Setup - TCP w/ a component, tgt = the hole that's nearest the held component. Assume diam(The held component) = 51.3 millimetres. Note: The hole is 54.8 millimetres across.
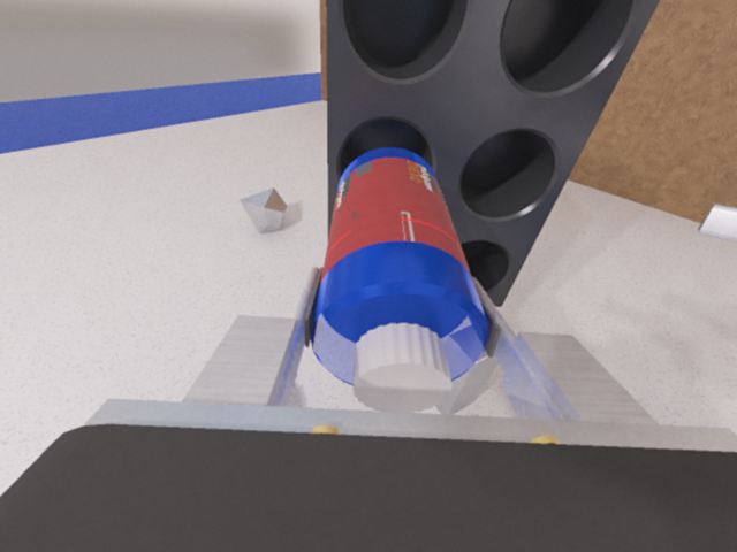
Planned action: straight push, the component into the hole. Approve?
Yes. It's lined up and straight, so guide it straight in.
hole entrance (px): (386, 169)
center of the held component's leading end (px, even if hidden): (387, 196)
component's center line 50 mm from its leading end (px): (392, 256)
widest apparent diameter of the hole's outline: 94 px
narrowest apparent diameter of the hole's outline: 90 px
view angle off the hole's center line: 23°
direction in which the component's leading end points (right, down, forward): [0.01, -0.66, 0.75]
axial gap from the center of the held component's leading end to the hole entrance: 33 mm
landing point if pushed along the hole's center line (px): (385, 170)
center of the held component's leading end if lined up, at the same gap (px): (387, 195)
